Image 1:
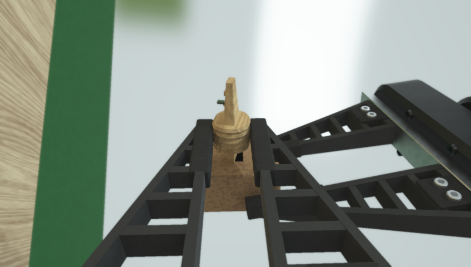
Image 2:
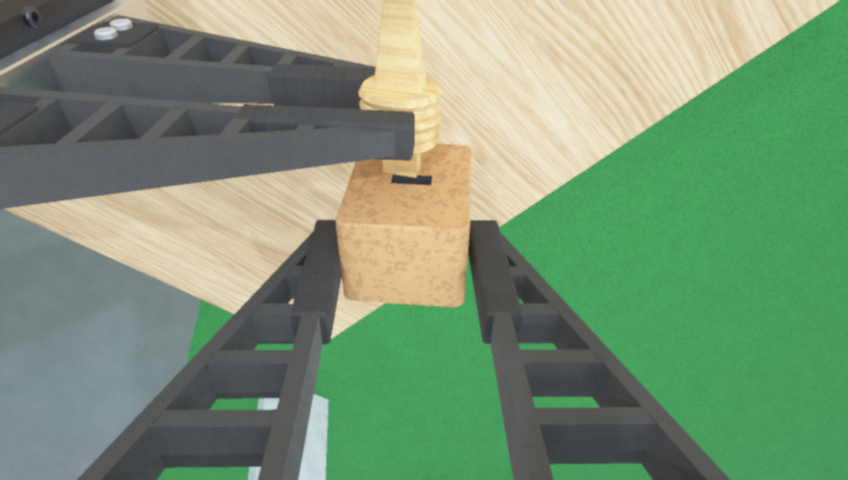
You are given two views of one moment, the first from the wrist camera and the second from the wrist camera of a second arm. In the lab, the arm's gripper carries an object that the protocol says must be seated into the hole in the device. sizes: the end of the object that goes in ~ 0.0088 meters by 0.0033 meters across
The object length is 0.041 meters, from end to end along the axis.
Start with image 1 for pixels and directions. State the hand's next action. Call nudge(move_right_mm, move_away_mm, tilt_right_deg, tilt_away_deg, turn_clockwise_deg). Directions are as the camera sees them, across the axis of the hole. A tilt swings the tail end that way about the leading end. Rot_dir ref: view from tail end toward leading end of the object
nudge(3.1, 2.9, 0, 0, -12)
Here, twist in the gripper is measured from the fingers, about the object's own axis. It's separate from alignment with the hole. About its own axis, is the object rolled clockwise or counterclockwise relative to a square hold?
Clockwise
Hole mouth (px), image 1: (238, 155)
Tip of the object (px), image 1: (232, 158)
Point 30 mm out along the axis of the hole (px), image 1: (238, 101)
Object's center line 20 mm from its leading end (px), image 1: (231, 123)
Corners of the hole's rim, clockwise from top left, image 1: (233, 149), (242, 149), (243, 161), (234, 161)
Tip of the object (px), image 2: (401, 171)
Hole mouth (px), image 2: (411, 179)
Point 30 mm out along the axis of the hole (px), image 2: (411, 58)
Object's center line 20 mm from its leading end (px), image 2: (400, 96)
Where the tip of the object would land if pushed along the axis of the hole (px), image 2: (401, 172)
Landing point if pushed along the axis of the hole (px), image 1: (232, 158)
